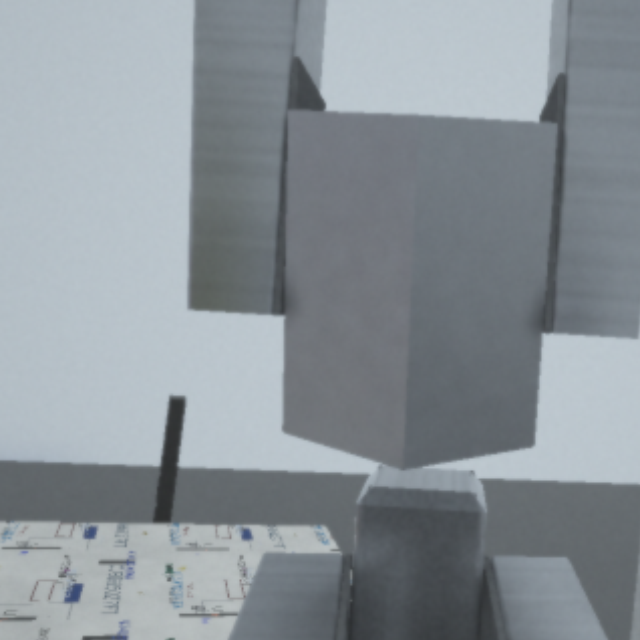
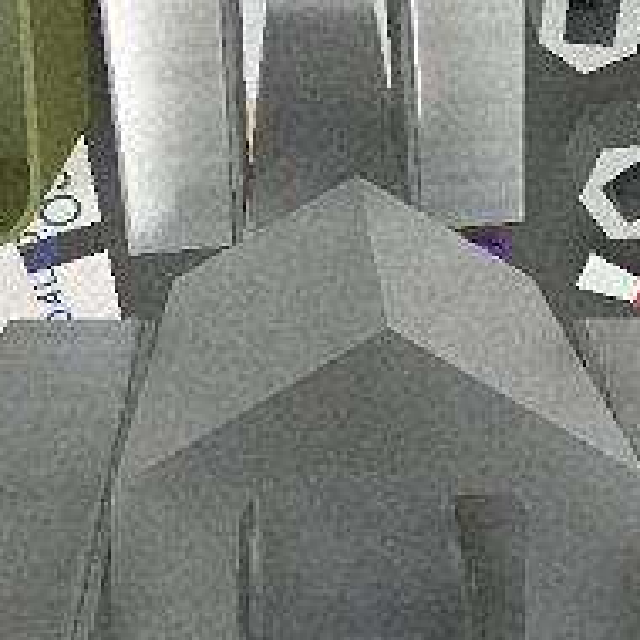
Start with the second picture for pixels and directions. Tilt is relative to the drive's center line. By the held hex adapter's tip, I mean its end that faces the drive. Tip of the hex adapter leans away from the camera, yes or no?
Yes

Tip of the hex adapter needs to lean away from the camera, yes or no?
No

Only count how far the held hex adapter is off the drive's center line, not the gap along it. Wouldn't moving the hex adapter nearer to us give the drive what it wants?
Yes

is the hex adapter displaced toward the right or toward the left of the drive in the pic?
toward the right

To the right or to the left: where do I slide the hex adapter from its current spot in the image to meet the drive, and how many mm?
To the left, 2 mm

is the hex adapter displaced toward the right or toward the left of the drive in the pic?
toward the right
